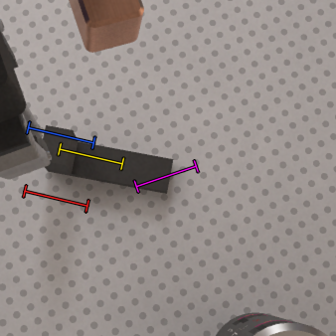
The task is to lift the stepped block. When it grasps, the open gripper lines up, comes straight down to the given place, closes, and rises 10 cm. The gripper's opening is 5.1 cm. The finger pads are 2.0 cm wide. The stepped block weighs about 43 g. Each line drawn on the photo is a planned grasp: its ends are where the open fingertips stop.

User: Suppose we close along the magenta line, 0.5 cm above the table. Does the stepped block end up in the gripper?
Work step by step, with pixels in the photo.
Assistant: Open fingertips: (136, 186) and (196, 166)
Way in: a finger hits the stepped block at (132, 174).
Answer: No.
